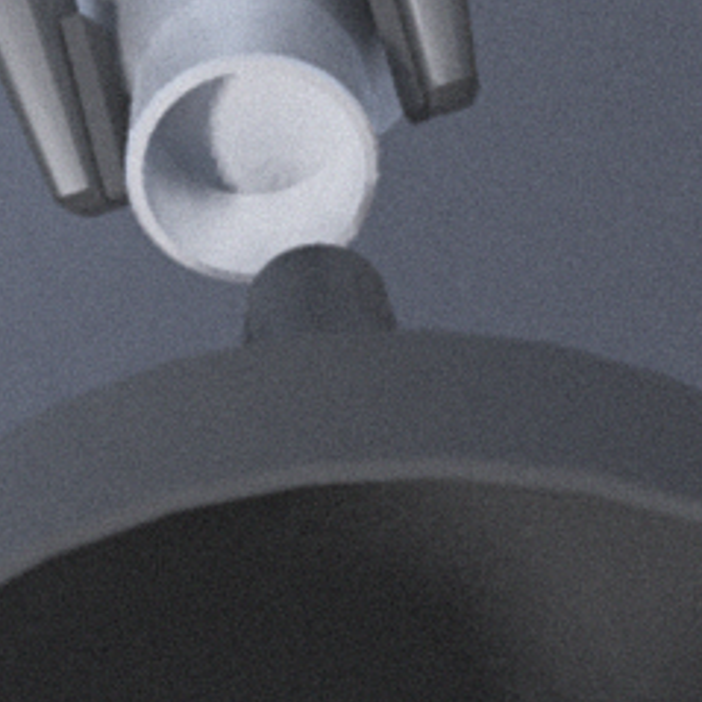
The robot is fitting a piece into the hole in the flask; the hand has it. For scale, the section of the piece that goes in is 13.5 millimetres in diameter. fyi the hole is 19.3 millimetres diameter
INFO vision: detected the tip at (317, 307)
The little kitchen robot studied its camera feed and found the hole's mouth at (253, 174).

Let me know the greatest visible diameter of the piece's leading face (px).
143

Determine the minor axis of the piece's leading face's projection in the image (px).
126

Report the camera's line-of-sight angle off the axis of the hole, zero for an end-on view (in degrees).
25

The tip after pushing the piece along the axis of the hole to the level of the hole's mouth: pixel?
(305, 172)

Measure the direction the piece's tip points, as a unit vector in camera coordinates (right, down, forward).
[-0.02, -0.38, 0.92]

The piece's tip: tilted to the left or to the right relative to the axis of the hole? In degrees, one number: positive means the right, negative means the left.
0

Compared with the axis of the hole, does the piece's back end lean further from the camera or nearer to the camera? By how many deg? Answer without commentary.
1 degree nearer

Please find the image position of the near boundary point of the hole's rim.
(247, 70)

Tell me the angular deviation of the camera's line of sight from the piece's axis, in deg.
28

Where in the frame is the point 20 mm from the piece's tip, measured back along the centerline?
(331, 450)
